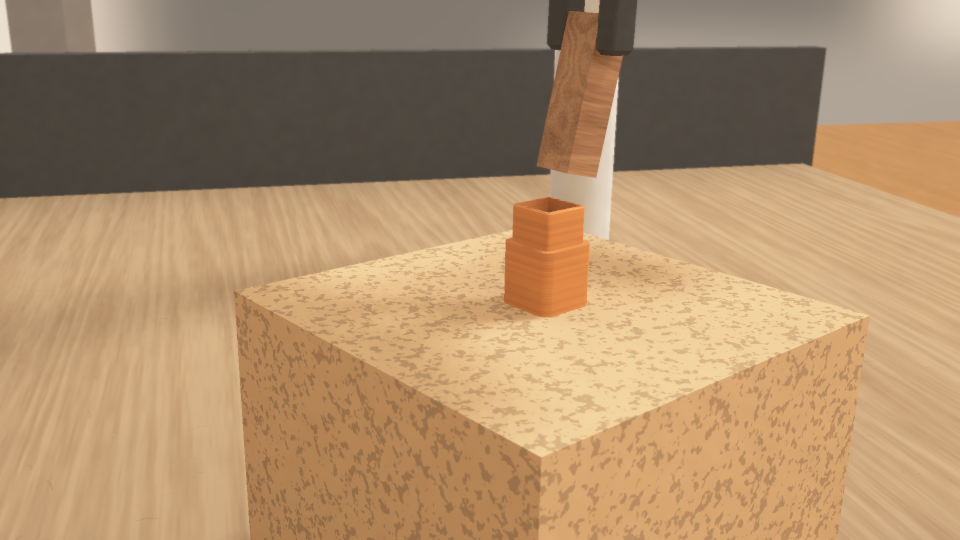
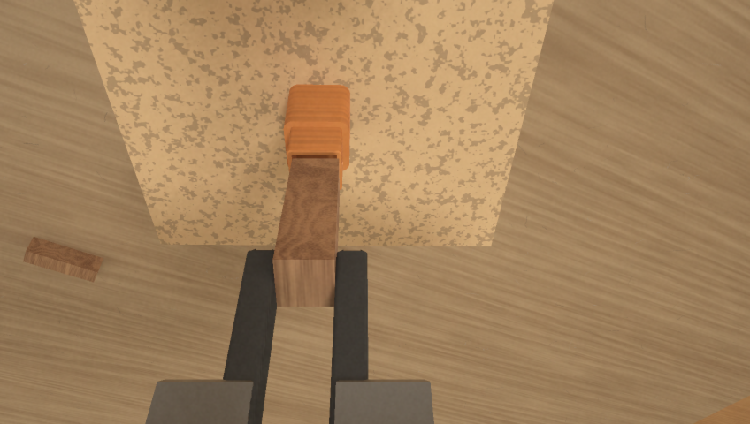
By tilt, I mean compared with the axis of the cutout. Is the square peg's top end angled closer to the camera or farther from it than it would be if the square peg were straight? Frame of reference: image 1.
It's angled farther from the camera.

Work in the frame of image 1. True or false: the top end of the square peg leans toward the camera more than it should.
False

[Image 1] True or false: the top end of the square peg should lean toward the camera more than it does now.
True

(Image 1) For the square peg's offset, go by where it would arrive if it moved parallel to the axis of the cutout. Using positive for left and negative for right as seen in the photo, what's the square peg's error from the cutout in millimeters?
-5 mm

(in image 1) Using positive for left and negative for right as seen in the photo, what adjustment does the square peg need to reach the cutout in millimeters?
+5 mm

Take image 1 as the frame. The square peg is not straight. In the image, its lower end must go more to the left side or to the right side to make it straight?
right

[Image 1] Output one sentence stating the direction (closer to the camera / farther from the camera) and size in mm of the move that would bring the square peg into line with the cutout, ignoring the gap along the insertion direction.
Move it 3 mm closer to the camera.

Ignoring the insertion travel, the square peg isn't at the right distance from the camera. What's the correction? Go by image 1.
Bring it closer to the camera.
